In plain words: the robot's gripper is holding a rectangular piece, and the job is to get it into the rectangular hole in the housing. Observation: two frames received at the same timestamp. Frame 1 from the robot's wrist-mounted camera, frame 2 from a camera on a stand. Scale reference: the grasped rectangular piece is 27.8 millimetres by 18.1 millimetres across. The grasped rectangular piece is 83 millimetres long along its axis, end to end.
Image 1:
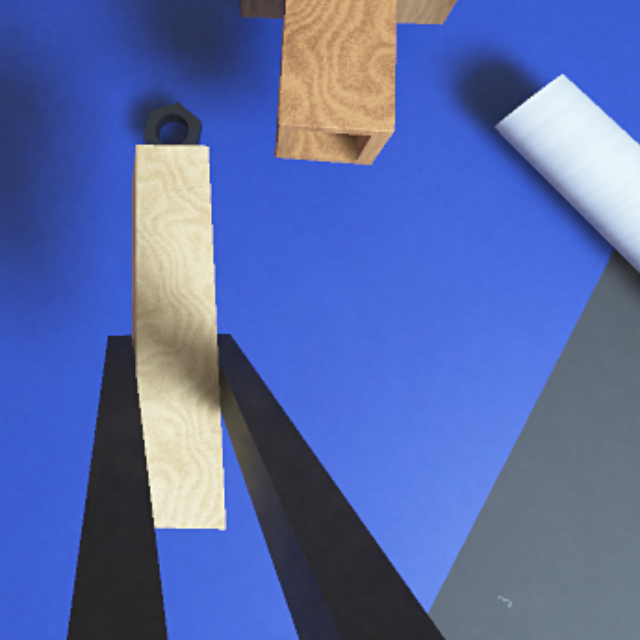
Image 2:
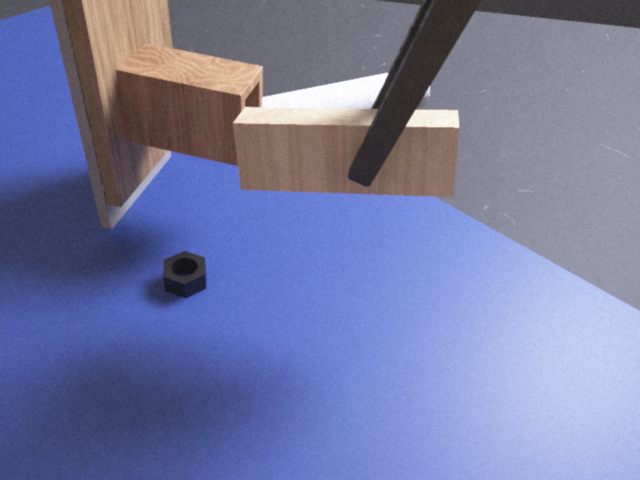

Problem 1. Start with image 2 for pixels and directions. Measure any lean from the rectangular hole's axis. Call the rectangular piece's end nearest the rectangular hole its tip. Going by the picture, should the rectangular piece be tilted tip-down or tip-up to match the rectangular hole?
tip-up
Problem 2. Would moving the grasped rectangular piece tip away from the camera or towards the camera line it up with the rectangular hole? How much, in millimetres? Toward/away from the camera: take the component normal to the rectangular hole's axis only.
41.6 mm away
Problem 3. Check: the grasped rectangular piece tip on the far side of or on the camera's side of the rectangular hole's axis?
camera's side
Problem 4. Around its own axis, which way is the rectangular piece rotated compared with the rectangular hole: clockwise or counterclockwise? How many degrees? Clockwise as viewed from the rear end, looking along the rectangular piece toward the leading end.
10.6 degrees clockwise
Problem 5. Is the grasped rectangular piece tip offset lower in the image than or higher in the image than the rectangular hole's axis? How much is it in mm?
13.7 mm lower
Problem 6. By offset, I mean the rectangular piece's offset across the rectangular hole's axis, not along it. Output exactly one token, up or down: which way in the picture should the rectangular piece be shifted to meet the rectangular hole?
up
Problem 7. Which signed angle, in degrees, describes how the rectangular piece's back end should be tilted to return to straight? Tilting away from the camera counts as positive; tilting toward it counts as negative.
-2.1°
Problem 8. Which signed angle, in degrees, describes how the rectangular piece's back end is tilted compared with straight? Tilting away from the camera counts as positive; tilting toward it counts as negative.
+2.1°
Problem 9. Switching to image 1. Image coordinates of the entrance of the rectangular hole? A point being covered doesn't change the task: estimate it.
[328, 146]
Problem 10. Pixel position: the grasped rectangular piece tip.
[167, 164]
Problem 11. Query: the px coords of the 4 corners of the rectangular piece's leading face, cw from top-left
[136, 144], [208, 146], [195, 182], [131, 181]
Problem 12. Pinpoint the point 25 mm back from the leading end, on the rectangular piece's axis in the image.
[169, 257]
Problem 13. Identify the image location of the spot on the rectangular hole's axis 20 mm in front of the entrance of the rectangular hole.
[325, 218]
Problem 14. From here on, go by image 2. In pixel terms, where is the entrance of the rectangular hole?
[252, 117]
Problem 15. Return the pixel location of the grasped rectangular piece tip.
[242, 148]
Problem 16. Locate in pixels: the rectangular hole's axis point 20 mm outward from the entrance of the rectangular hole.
[294, 126]
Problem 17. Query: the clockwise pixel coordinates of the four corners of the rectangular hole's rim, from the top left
[259, 80], [259, 133], [246, 153], [244, 99]
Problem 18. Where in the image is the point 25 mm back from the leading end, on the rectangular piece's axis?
[304, 150]
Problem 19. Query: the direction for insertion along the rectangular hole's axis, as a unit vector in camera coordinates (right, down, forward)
[-0.96, -0.23, 0.16]
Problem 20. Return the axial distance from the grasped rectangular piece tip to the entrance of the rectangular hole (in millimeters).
11.6
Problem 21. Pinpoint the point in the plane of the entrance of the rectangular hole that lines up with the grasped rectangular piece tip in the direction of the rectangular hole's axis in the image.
[215, 142]
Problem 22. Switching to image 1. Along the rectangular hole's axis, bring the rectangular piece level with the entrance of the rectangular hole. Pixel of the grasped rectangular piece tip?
[171, 123]
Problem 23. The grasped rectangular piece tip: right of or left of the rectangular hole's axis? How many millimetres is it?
42.3 mm left
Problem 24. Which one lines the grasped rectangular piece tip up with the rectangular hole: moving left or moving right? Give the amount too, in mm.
42.3 mm right
